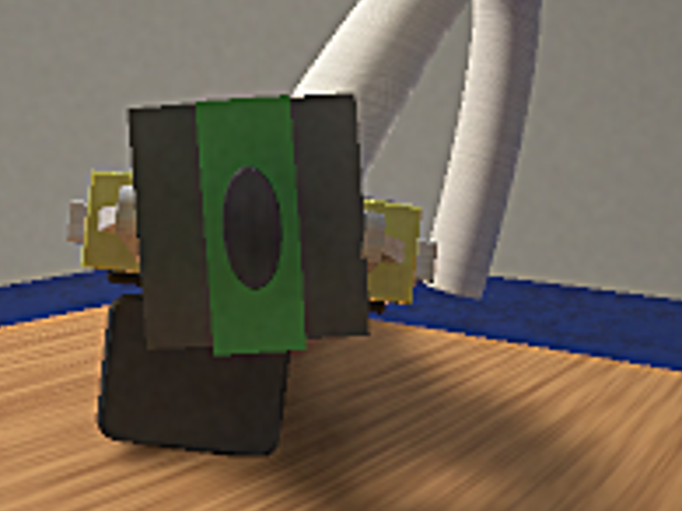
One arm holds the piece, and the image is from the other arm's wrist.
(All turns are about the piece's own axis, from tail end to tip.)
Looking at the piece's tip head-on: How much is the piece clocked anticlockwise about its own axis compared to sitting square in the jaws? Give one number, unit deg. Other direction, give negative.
10
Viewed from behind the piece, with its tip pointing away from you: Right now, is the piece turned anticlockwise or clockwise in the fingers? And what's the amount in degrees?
10° clockwise
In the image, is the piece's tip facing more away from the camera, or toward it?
toward
